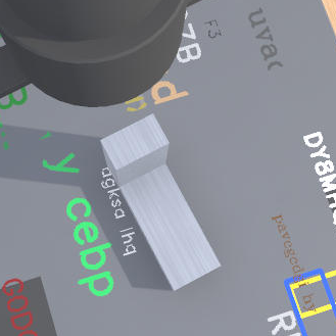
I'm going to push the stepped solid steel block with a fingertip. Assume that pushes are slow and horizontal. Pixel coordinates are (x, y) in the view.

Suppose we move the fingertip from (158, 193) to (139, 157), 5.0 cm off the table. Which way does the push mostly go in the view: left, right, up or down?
up

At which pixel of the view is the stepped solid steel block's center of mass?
(152, 191)

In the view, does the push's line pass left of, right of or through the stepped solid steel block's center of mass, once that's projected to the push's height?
Through it

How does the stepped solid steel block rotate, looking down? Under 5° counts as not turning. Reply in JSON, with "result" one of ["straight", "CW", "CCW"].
{"result": "straight"}
